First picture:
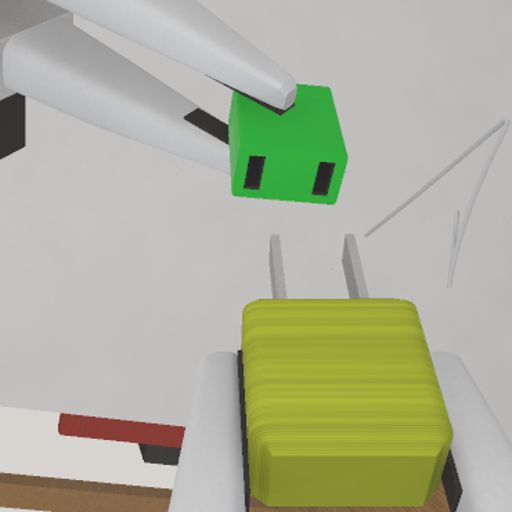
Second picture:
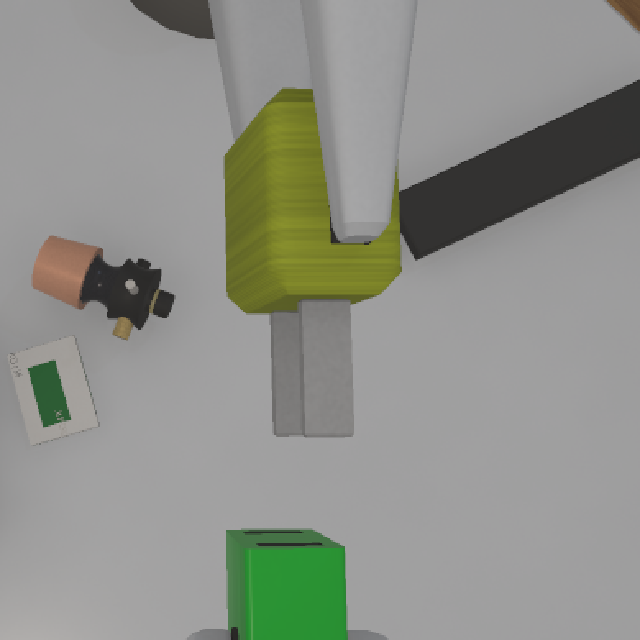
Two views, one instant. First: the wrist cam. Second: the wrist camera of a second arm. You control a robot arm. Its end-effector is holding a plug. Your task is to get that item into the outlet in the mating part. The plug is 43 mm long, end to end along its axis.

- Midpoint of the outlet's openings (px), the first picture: (288, 176)
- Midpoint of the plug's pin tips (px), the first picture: (310, 246)
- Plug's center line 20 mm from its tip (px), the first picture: (325, 338)
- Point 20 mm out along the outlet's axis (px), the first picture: (300, 253)
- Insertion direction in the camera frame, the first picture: [0.01, -0.57, 0.82]
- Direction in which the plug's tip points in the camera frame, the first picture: [0.01, -0.57, 0.82]
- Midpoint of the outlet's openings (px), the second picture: (280, 538)
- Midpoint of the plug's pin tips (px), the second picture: (311, 436)
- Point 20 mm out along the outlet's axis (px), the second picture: (276, 380)
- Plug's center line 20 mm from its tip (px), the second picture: (307, 285)
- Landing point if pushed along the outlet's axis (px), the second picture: (314, 534)
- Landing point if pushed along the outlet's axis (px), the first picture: (302, 198)
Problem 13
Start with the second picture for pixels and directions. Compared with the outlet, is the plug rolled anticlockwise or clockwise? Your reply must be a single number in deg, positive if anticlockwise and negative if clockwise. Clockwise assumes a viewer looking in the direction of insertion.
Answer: 6.8
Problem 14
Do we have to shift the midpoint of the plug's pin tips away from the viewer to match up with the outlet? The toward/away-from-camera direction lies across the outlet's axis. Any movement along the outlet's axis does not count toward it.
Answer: No
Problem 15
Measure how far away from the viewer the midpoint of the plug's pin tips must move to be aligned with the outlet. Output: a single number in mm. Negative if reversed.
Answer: -4
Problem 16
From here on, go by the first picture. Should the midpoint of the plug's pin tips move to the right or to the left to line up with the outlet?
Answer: Left
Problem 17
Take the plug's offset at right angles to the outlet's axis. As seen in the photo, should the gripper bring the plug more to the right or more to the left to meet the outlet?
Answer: It should bring it more to the left.
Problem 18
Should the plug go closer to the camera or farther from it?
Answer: Closer
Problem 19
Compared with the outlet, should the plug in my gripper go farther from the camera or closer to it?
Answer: It should go closer to the camera.
